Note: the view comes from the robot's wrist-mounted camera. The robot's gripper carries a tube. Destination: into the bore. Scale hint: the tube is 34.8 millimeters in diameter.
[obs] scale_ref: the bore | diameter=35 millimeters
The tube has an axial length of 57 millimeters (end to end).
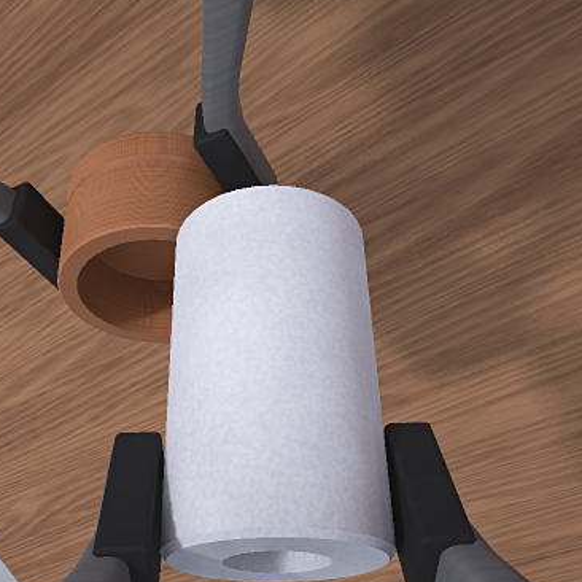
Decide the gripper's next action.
Tilt the tube's rear end 3° nearer to the camera, pivoting on its tip. Shift the tube 22.3 mm to the left and 21.2 mm further from the camera. Then slide it straight in.
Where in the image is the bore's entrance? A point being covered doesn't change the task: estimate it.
(158, 292)
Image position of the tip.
(269, 249)
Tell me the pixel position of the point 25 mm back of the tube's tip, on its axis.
(272, 368)
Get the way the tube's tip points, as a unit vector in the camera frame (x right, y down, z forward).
[0.01, -0.88, 0.47]
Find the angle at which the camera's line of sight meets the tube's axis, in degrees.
53
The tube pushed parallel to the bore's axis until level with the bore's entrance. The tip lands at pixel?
(267, 225)
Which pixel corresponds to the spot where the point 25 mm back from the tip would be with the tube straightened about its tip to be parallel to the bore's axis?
(277, 365)
